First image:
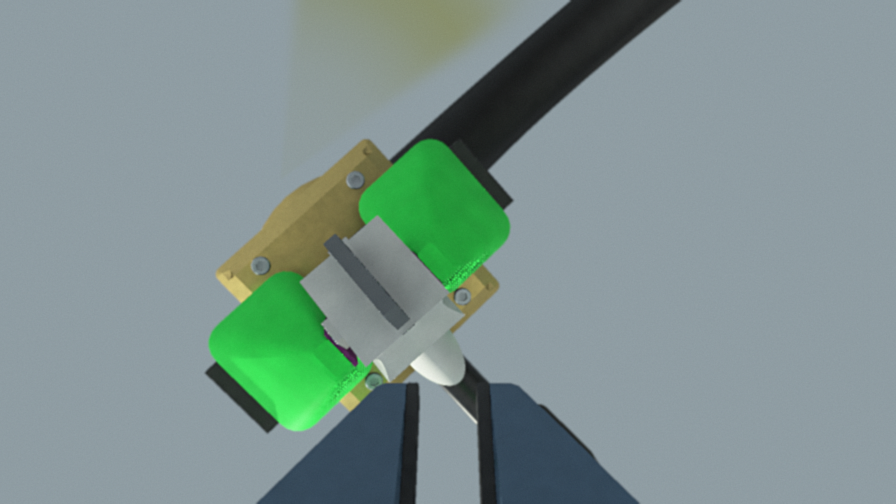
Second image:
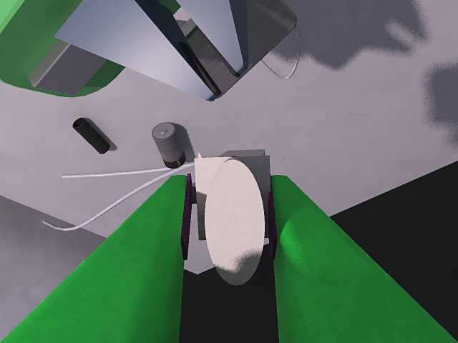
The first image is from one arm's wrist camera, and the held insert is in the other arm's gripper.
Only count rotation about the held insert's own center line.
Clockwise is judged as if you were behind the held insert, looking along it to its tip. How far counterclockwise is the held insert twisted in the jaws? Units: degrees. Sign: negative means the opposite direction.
2
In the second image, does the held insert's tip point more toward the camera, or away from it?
Away
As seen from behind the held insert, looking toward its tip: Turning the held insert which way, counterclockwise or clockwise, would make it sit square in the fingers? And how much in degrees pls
2° clockwise
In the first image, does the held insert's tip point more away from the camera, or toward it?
Toward
